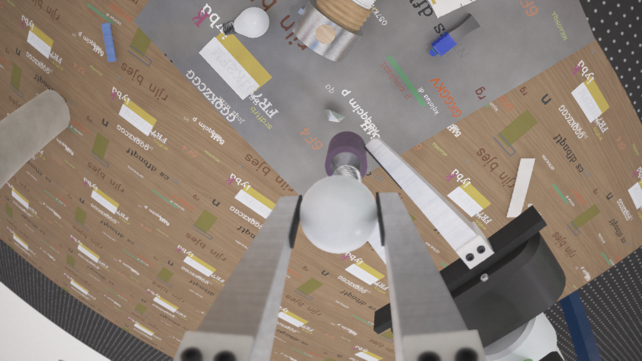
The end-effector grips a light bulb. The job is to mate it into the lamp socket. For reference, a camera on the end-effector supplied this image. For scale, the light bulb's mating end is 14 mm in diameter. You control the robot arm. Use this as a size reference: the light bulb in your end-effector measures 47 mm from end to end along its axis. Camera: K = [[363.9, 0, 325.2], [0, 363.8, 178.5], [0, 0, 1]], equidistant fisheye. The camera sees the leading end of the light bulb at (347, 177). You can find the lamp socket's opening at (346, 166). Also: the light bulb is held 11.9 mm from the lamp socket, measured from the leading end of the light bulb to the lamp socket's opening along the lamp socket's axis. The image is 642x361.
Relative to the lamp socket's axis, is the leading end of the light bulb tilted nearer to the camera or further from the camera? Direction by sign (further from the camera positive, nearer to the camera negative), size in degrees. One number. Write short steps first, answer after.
Leading end at (347, 177)
30 mm back along its center line: (339, 211)
If it were straight, that would be at (345, 208)
The difference has a component of 3.6 px further from the camera
At about 2.17 px/mm, that's 3.6 / 2.17 = 1.7 mm
Its rear end leans asin(1.7 / 30) = 3° that way, so its leading end points nearer to the camera
So: -3
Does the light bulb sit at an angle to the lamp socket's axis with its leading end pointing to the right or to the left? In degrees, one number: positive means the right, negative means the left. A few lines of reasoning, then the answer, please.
Leading end at (347, 177)
30 mm back along its center line: (339, 211)
If it were straight, that would be at (345, 208)
The difference has a component of 5.9 px to the left
At about 2.49 px/mm, that's 5.9 / 2.49 = 2.4 mm
Its rear end leans asin(2.4 / 30) = 5° that way, so its leading end points to the right
So: +5
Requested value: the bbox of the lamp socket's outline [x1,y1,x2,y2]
[330, 152, 361, 180]
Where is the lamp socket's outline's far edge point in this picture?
(345, 180)
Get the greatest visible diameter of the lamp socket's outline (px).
31
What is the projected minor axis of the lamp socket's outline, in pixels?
28
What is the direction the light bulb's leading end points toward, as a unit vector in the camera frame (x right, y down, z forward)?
[0.15, -0.46, 0.88]
